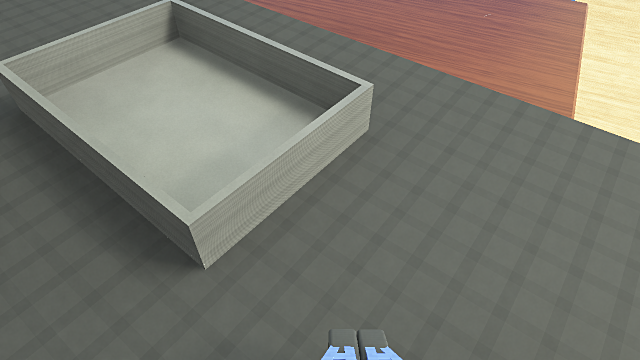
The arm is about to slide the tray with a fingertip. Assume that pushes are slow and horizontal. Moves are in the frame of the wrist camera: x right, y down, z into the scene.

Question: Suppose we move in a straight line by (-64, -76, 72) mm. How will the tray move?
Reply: It slides along with almost no turn.

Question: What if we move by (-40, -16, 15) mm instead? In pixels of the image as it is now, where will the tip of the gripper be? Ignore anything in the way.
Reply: (224, 276)

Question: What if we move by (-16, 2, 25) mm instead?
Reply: (303, 321)

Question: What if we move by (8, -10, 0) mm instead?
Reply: (383, 311)
